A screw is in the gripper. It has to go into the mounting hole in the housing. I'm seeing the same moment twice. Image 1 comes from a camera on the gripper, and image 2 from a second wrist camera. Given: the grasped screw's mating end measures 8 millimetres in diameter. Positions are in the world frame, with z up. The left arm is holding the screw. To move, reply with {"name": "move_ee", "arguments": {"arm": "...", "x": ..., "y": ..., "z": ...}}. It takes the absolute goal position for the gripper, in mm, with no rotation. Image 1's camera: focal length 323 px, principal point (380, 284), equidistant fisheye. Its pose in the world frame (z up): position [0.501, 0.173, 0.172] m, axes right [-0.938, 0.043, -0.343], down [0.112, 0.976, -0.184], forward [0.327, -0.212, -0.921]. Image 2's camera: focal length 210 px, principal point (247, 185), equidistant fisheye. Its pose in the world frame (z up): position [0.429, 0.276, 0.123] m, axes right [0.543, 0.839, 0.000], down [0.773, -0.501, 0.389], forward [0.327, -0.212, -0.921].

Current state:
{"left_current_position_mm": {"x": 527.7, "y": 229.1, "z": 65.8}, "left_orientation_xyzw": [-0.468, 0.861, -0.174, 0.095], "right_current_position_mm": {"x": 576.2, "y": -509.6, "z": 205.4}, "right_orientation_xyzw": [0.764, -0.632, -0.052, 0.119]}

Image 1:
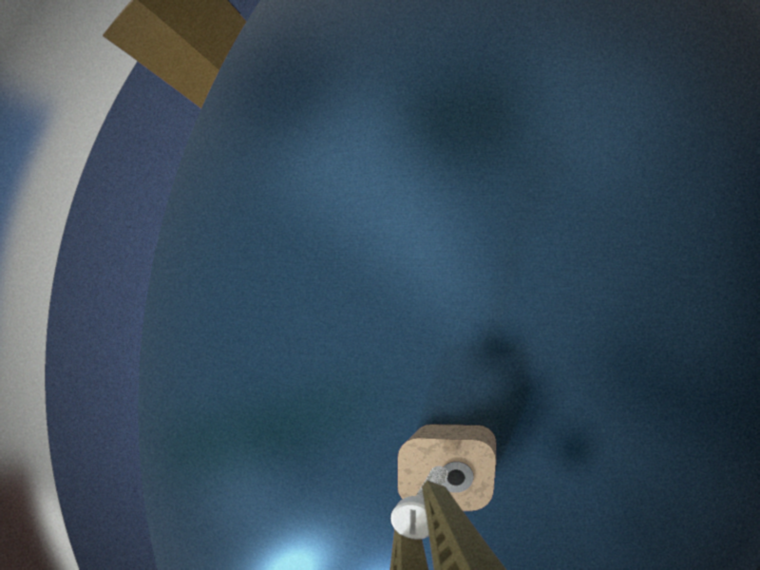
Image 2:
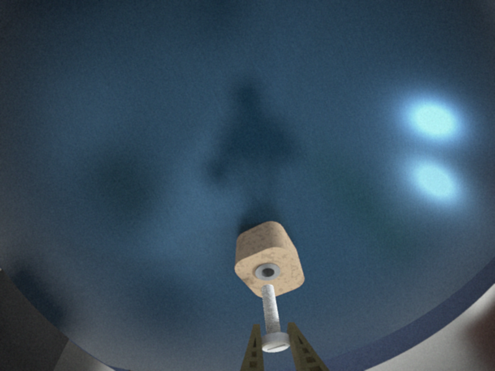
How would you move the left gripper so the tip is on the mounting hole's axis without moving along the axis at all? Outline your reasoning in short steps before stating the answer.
Now at {"x": 527.7, "y": 229.1, "z": 65.8}
Move by {"x": -6.6, "y": 4.6, "z": 0.0}
x: 527.7 - 6.6 = 521.1
y: 229.1 + 4.6 = 233.7
z: 65.8 + 0.0 = 65.8
=> {"name": "move_ee", "arguments": {"arm": "left", "x": 521.1, "y": 233.7, "z": 65.8}}

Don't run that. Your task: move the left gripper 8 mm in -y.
{"name": "move_ee", "arguments": {"arm": "left", "x": 527.7, "y": 221.1, "z": 65.8}}
